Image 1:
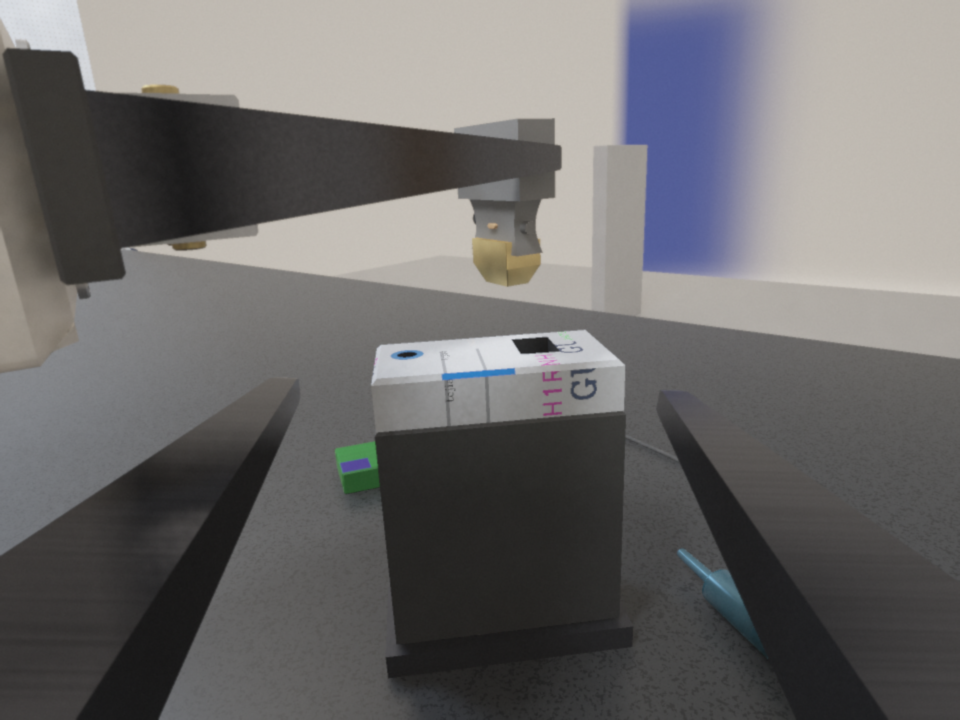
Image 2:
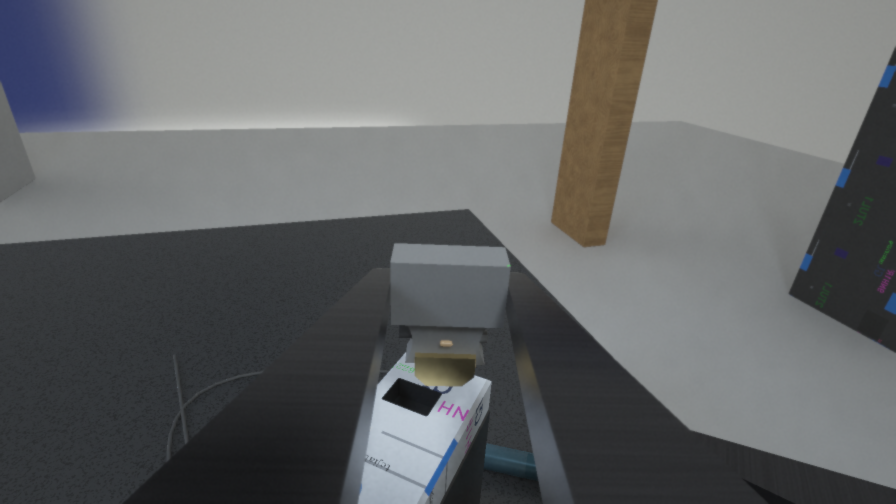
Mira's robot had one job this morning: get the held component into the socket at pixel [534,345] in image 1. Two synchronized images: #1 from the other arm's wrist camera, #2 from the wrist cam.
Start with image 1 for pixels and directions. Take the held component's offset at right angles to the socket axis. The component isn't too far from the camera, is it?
No, it isn't.

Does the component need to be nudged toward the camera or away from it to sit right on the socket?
Away from it

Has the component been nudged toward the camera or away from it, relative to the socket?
Toward it

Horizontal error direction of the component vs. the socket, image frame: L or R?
L

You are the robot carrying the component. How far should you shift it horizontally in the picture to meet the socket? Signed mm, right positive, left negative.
+7.1 mm
